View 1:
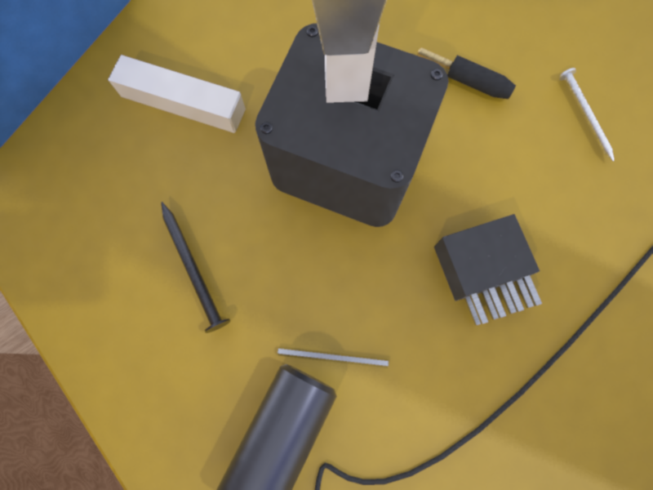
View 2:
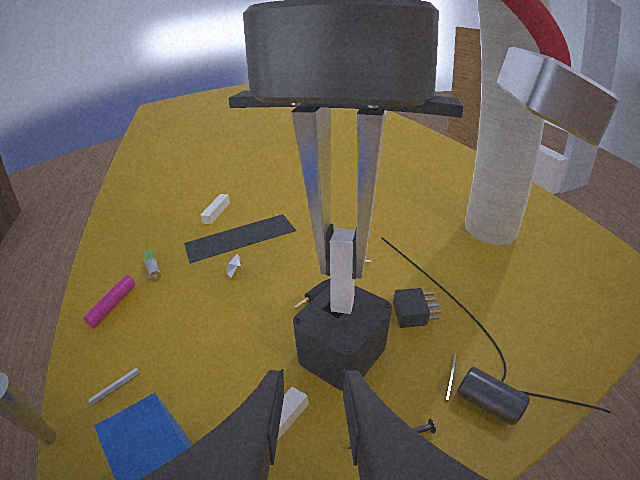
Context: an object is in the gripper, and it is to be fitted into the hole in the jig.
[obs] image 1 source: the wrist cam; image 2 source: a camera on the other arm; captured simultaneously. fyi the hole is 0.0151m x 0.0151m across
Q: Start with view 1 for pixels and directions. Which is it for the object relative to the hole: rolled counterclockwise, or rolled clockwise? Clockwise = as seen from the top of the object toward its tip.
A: counterclockwise
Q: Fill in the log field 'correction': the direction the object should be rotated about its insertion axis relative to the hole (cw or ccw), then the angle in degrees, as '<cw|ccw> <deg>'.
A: cw 24.5
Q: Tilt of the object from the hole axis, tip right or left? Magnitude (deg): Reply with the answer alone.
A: 0.3 degrees left
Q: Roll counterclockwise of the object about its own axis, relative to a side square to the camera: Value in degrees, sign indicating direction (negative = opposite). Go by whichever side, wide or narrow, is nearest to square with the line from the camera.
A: 6.7
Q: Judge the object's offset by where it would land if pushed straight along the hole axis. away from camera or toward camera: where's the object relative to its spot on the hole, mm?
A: toward camera, 8 mm
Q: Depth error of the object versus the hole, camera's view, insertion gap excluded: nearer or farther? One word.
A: nearer
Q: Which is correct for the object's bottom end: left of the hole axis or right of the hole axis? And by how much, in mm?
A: 7 mm left
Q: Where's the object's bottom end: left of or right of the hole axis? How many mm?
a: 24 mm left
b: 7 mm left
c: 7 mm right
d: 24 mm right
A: b
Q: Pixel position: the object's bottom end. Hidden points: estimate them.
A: (345, 84)
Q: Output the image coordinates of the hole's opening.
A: (365, 85)
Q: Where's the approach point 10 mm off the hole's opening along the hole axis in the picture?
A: (368, 69)
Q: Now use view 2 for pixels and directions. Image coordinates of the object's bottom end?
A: (342, 306)
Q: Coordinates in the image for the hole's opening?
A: (336, 307)
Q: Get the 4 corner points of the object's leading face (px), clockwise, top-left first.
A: (335, 299), (352, 301), (349, 313), (332, 311)
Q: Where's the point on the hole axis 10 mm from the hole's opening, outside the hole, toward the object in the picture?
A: (336, 298)
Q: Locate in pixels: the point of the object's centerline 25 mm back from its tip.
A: (343, 280)
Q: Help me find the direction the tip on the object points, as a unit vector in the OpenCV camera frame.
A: [0.03, 0.82, 0.57]
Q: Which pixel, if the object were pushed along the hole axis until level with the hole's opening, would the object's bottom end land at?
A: (342, 316)
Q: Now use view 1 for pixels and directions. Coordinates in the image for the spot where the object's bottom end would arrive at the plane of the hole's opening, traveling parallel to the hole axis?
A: (344, 101)
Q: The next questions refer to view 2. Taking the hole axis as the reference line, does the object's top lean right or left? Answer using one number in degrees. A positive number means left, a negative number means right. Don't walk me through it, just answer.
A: -0.1
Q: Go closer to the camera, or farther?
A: Farther.
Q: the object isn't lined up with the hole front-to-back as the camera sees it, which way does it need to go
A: back, away from the camera
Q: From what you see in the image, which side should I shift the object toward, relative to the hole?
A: The left
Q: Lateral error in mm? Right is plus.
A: 5 mm
